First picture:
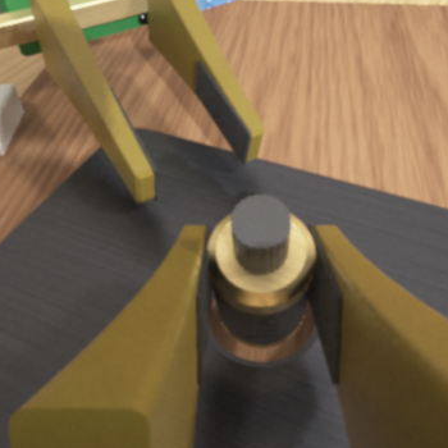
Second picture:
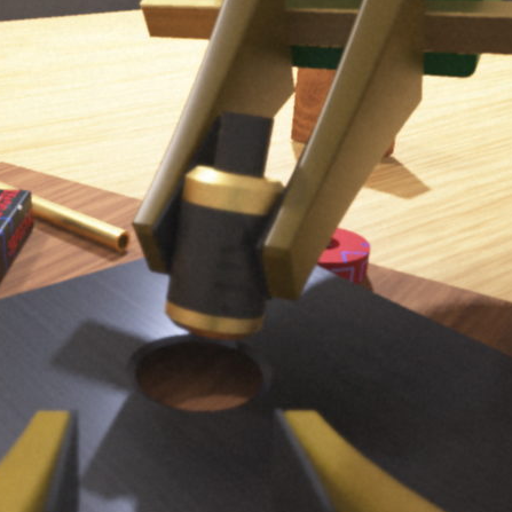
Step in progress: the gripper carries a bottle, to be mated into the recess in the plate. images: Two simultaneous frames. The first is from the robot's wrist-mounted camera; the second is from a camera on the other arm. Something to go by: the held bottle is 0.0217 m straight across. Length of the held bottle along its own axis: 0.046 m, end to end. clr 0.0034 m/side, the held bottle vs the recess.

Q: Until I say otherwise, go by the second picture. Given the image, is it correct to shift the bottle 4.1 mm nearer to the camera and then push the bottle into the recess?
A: No. Tilt the bottle's rear end 7 deg to the left and 15 deg nearer to the camera, pivoting on its lower end. Then make that move, and push it straight in.
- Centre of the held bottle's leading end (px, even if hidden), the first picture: (261, 305)
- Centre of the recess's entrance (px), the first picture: (262, 310)
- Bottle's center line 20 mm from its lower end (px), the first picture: (261, 275)
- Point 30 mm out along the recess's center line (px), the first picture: (261, 233)
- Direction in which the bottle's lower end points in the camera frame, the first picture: [0.04, 0.55, 0.83]
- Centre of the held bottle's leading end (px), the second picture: (211, 327)
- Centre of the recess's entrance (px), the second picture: (198, 369)
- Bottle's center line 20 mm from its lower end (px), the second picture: (227, 238)
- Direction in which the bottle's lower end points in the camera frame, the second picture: [-0.15, 0.95, 0.26]
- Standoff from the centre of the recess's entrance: 8.7 mm
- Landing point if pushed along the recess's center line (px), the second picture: (209, 360)
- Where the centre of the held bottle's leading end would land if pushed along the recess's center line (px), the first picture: (261, 325)
